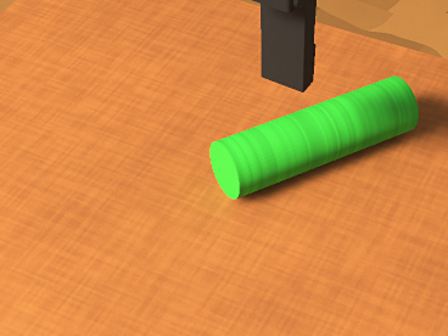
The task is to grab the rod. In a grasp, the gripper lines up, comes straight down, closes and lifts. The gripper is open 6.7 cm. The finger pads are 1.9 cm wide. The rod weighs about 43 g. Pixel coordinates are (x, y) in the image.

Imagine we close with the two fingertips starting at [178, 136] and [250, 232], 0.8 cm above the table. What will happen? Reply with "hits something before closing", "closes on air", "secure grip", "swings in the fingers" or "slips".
secure grip
